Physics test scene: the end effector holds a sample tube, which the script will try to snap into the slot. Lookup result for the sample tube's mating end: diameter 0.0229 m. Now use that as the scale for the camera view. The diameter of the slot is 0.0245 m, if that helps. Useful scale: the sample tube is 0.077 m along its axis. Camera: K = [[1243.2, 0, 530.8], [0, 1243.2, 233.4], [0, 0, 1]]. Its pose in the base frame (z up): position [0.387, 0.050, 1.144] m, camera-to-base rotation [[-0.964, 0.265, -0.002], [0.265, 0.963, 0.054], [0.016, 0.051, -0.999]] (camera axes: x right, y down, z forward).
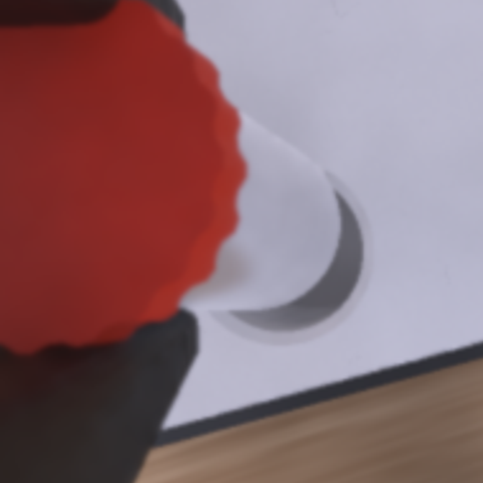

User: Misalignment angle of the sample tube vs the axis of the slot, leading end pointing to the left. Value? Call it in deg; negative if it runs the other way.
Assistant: -1

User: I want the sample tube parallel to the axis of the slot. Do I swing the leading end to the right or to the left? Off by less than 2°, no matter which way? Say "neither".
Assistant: neither

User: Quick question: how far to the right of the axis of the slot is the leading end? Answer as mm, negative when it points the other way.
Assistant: 0

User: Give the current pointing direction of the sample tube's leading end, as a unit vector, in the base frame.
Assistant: [0.02, 0.11, -0.99]

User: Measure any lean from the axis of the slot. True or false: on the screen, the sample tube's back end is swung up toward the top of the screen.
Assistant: True

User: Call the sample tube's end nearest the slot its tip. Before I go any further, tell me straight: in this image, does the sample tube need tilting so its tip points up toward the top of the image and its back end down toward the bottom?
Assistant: Yes

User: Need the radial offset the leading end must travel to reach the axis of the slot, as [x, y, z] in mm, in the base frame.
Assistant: [1.3, 4.6, 0.0]

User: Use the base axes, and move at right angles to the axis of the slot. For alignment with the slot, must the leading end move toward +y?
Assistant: Yes

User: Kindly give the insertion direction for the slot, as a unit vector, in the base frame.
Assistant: [0.00, 0.00, -1.00]

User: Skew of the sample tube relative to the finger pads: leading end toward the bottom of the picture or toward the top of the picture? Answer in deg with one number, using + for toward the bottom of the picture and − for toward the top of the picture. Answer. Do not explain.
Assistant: 6

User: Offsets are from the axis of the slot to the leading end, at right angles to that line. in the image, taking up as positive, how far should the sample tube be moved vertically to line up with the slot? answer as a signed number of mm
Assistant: -5 mm
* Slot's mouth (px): [279, 251]
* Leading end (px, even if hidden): [256, 225]
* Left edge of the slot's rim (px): [197, 251]
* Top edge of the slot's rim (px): [279, 169]
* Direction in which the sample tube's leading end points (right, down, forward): [0.00, 0.06, 1.00]
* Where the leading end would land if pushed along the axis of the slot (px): [279, 220]
